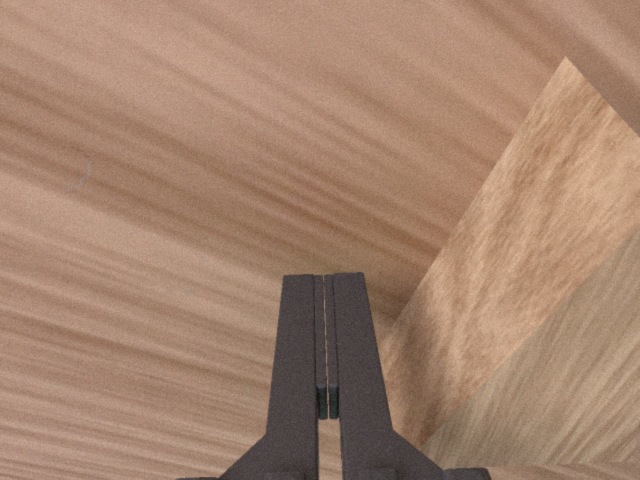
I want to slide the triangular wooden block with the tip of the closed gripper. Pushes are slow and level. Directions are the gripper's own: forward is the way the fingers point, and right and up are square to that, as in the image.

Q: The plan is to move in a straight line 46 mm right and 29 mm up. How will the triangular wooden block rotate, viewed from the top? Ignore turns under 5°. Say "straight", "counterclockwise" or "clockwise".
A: clockwise

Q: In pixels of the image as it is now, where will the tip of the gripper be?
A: (548, 192)

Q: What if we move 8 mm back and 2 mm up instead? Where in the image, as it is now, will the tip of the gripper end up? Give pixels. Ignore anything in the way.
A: (324, 316)
